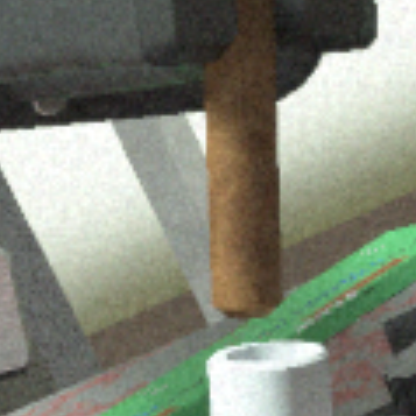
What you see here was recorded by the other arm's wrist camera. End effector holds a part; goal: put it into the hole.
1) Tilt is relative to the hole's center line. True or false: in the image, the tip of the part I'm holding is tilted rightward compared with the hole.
False

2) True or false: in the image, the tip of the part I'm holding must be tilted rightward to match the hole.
True

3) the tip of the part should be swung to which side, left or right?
right

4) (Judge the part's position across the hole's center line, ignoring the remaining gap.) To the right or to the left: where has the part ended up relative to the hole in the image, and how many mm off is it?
To the left, 1.5 mm

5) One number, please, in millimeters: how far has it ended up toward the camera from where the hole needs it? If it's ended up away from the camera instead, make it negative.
-4.1 mm

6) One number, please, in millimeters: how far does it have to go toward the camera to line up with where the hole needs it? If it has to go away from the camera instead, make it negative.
+4.1 mm

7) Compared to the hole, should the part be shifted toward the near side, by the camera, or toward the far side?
Toward the near side, 4.1 mm.
